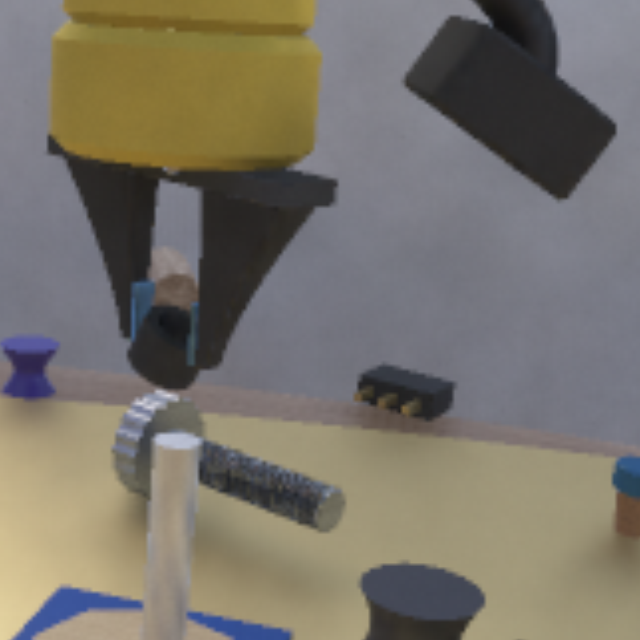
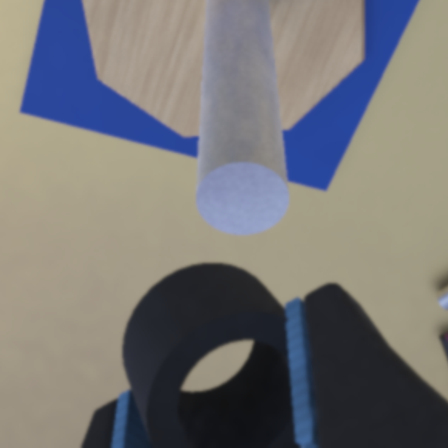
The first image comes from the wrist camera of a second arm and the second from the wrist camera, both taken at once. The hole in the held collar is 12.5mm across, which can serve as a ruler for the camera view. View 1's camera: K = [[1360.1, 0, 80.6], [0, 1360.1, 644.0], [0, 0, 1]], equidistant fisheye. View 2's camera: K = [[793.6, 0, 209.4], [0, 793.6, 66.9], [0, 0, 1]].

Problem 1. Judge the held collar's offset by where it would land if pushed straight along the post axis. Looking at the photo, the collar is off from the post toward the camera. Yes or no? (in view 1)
No

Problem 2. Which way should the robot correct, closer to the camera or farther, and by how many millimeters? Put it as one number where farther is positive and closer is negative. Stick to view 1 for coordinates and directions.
-4.6 mm

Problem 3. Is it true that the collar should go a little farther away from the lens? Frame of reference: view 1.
No

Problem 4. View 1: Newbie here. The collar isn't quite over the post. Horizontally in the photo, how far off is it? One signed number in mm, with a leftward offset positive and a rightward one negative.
+5.5 mm

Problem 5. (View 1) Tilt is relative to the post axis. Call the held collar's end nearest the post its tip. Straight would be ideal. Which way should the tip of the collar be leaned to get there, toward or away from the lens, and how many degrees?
Toward the lens, 19°

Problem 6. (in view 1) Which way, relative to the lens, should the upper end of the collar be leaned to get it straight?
Away from the lens

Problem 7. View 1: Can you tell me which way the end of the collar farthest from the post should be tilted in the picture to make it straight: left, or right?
Left
